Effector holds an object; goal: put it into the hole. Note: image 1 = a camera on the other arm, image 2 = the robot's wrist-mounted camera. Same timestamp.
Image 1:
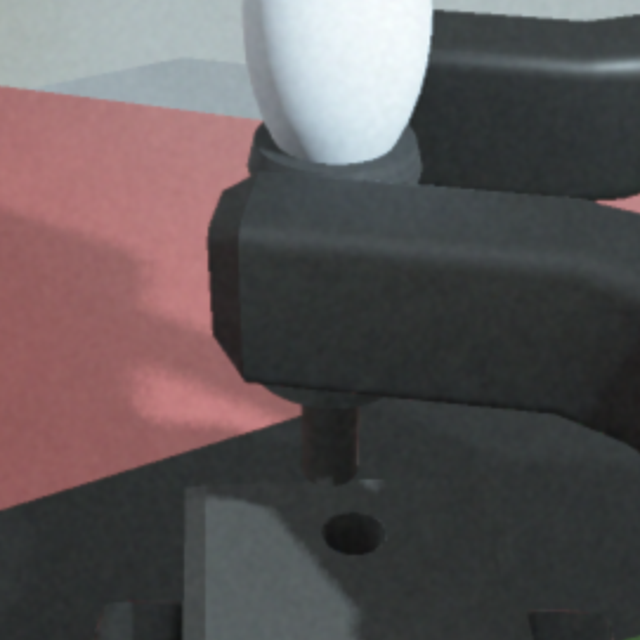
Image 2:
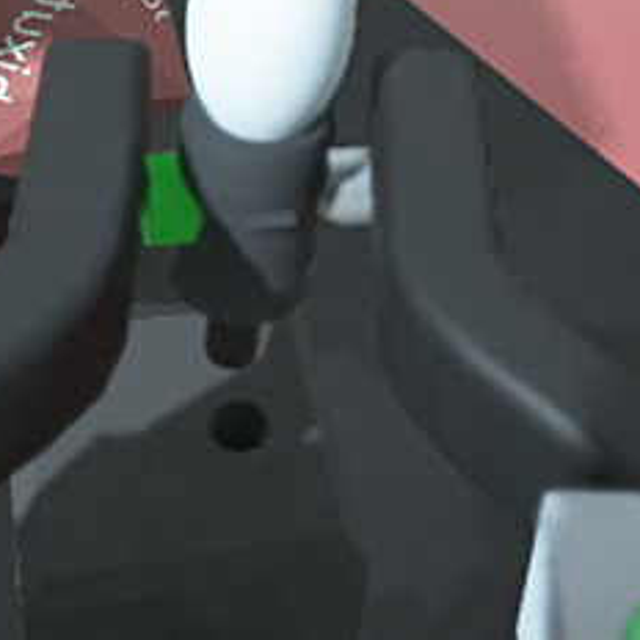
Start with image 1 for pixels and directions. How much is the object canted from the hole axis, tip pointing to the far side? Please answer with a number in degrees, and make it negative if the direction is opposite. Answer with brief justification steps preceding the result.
Tip at (329, 469)
30 mm back along its center line: (336, 15)
If it were straight, that would be at (335, 24)
The difference has a component of 9.5 px to the far side
At about 7.77 px/mm, that's 9.5 / 7.77 = 1.2 mm
Its tail end leans asin(1.2 / 30) = 2° that way, so its tip points to the near side
Final answer: -2
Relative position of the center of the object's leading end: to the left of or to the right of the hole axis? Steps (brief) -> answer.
Tip at (329, 469), hole at (354, 532)
Gap along the axis ≈ 6.2 mm
Pushed straight in, it lands at (328, 538)
Its miss has a component of 25.7 px left
Scale that way ≈ 14.54 px/mm
Offset = 25.7 / 14.54 = 1.8 mm
Final answer: Left
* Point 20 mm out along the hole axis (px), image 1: (362, 285)
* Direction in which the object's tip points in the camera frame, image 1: [-0.02, 0.78, 0.63]
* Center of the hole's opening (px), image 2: (238, 425)
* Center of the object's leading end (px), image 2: (230, 349)
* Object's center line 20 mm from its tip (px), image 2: (256, 140)
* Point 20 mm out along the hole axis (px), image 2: (252, 230)
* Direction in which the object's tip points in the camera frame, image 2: [-0.09, 0.81, 0.57]
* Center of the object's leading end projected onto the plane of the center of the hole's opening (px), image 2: (227, 405)
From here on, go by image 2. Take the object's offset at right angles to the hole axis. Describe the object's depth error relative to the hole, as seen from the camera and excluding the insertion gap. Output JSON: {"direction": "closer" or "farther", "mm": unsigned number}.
{"direction": "farther", "mm": 1.7}
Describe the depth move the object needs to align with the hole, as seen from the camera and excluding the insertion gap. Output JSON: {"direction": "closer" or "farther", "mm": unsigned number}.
{"direction": "closer", "mm": 1.7}
